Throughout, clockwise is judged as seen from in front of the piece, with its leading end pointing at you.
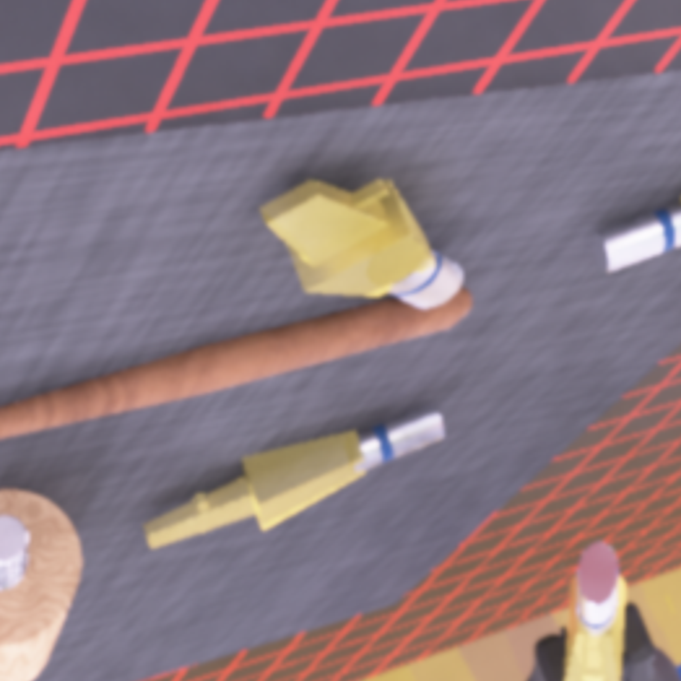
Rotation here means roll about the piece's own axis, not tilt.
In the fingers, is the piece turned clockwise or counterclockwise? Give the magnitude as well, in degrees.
clockwise, 26.6 degrees
